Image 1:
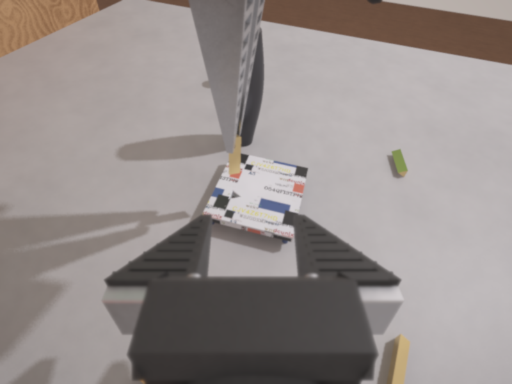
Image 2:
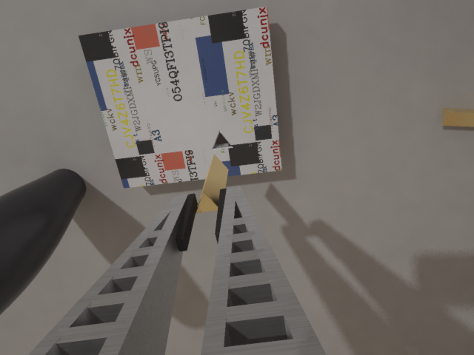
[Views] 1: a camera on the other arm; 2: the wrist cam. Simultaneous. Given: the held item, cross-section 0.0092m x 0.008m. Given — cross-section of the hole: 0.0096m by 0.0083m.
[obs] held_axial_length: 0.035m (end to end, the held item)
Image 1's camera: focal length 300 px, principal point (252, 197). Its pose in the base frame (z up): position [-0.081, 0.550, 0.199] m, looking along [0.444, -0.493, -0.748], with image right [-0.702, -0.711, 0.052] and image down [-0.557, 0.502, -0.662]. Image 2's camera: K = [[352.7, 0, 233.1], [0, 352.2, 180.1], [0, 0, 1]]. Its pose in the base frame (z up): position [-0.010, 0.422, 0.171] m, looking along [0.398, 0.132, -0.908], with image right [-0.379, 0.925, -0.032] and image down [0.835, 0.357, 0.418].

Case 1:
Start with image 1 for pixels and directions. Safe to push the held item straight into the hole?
No. Turn the held item 3° clockwise, as seen from its rear end. Shift the held item 0.6 mm right and 0.6 mm to the near side. Then slide it straight in.
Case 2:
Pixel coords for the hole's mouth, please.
(234, 195)
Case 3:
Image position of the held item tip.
(233, 171)
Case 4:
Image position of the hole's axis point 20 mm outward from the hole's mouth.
(234, 178)
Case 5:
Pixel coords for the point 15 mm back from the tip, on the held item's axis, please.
(233, 157)
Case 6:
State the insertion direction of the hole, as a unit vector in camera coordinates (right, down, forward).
[-0.05, 0.66, 0.75]
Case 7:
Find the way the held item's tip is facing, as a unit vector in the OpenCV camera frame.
[-0.06, 0.68, 0.73]
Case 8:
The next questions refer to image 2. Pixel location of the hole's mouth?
(221, 142)
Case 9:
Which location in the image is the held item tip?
(216, 165)
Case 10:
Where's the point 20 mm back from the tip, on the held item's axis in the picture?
(211, 185)
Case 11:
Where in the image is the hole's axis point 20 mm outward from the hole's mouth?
(218, 157)
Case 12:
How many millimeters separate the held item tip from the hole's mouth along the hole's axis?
27.1 mm
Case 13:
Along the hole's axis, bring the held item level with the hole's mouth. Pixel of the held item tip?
(220, 144)
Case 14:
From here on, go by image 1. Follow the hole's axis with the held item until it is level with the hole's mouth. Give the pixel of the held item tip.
(233, 194)
